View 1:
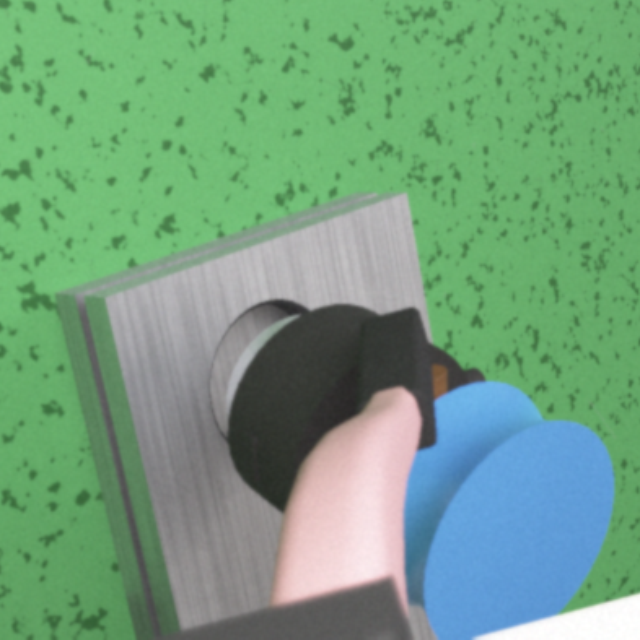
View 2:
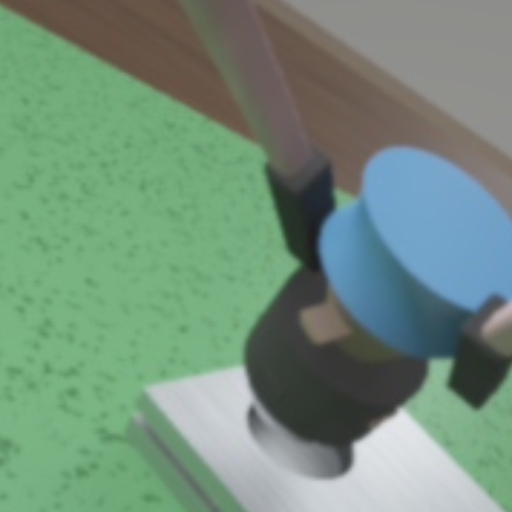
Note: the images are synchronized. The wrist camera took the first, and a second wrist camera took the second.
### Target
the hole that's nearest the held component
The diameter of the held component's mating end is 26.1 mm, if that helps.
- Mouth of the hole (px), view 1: (275, 380)
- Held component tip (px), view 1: (292, 384)
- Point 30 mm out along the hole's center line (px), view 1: (398, 396)
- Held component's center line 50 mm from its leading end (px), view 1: (491, 517)
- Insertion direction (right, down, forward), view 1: [-0.78, -0.02, 0.63]
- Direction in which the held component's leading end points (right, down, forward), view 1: [-0.67, -0.30, 0.68]
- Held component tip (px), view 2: (300, 394)
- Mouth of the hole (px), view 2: (302, 434)
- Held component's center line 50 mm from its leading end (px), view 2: (429, 252)
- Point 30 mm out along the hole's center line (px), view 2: (362, 338)
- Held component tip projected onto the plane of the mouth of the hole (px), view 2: (277, 432)
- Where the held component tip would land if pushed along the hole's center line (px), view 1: (244, 378)
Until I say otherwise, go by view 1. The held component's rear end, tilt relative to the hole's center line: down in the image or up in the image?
Down
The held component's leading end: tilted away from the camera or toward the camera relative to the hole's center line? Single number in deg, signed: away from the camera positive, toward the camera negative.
3
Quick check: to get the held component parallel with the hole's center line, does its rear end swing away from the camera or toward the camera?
Away
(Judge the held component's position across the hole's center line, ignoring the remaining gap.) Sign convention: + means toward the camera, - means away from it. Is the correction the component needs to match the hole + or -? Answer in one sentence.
The correction is -.
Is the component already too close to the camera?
Yes
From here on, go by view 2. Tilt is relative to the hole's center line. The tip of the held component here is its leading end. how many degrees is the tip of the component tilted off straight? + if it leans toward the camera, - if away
-15°
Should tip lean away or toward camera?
toward
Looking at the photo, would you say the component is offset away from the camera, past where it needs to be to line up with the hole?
No
